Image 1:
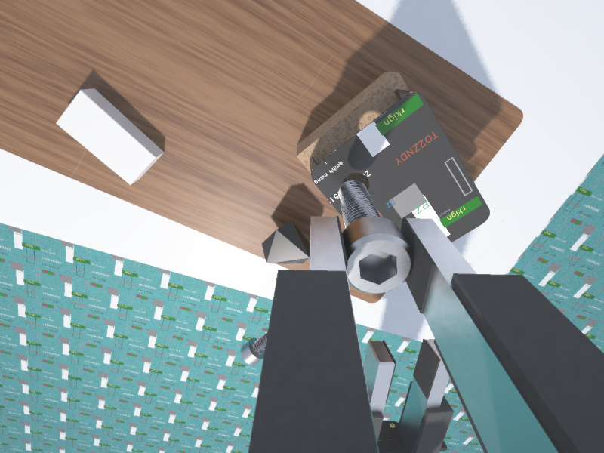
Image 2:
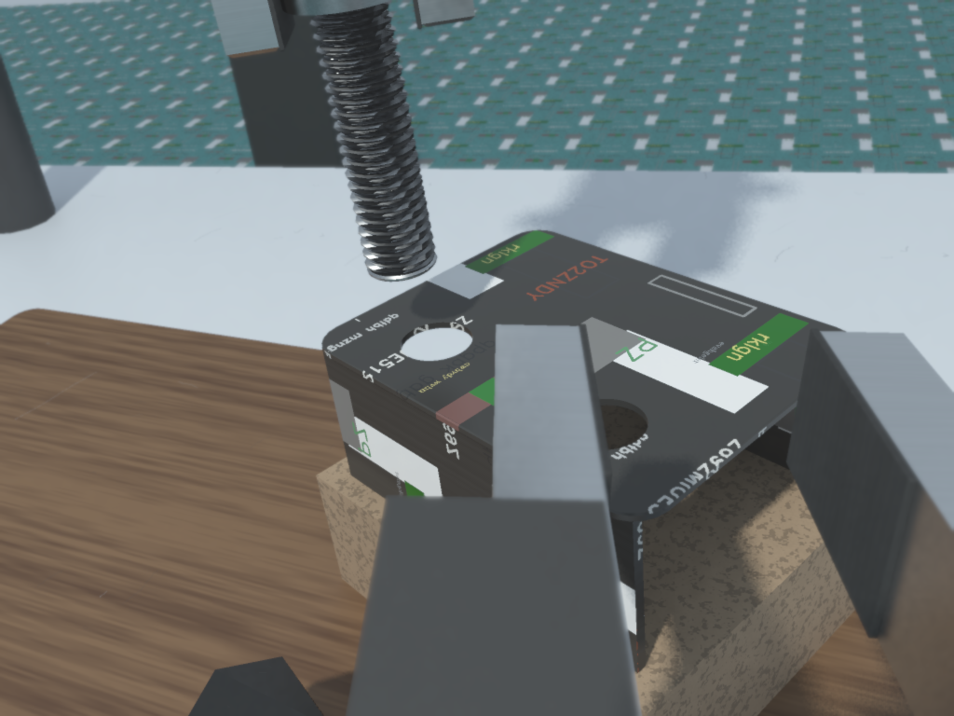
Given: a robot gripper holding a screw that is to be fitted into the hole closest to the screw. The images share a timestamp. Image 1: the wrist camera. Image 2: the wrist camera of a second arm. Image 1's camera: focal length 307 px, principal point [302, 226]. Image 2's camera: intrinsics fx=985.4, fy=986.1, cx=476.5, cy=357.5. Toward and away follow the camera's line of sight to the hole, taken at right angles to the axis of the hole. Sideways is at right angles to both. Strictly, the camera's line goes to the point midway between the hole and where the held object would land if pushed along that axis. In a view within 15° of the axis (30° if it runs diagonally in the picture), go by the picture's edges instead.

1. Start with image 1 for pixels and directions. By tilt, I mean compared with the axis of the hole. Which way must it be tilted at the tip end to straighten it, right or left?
left
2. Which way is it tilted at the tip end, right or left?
right
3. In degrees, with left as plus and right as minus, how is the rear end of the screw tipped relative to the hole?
+2°
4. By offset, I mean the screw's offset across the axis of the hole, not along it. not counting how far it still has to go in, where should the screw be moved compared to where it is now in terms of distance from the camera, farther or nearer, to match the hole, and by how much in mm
farther, 6 mm
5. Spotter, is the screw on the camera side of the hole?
Yes
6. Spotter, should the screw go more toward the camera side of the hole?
No
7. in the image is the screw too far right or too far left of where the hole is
too far left
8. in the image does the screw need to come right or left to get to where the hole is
right
